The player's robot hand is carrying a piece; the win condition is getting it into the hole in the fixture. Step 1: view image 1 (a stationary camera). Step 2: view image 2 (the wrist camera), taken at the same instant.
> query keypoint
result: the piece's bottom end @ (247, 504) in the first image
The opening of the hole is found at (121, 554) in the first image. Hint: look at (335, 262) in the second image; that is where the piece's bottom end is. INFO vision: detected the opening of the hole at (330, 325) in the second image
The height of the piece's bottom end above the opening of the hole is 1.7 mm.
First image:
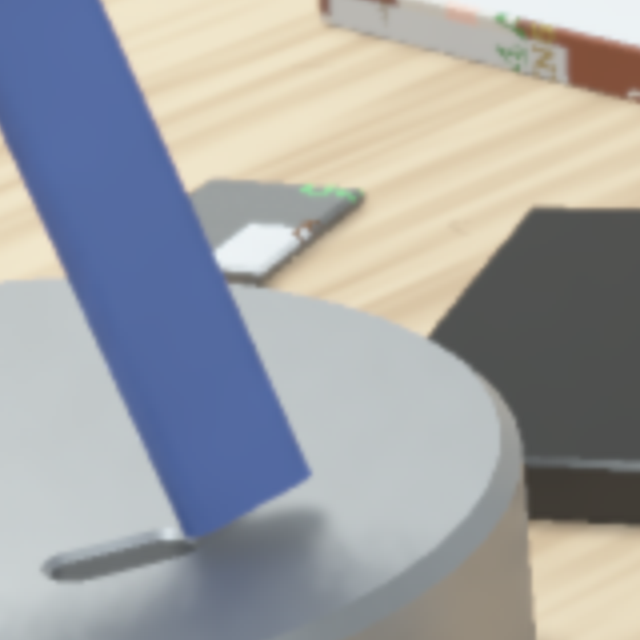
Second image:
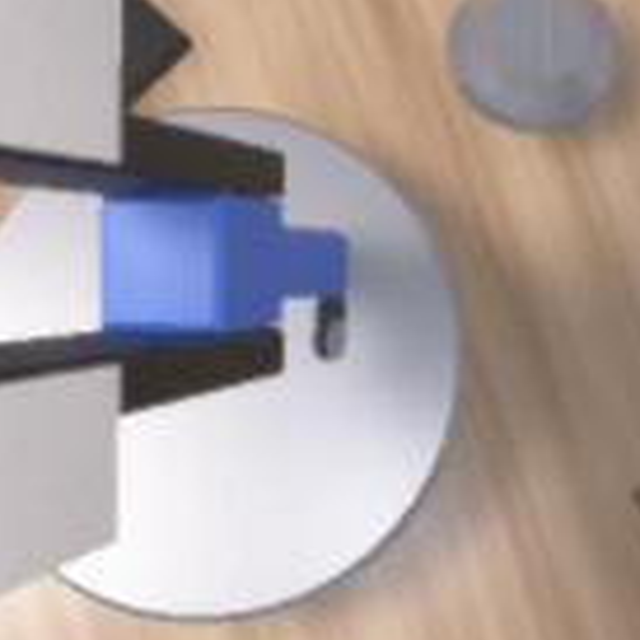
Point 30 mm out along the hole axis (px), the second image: (316, 287)
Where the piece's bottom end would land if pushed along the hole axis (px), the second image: (336, 264)
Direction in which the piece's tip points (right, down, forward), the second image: [0.36, -0.02, 0.93]

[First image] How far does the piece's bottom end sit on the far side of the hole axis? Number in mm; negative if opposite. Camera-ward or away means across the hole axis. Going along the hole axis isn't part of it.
3.2
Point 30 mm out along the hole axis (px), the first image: (79, 196)

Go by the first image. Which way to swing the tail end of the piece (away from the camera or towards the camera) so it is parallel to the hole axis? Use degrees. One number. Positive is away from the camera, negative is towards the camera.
-8

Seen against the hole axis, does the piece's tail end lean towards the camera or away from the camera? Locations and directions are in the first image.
Away
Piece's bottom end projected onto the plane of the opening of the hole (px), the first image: (250, 524)
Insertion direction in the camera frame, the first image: [0.12, 0.89, 0.44]
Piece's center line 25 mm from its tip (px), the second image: (288, 262)
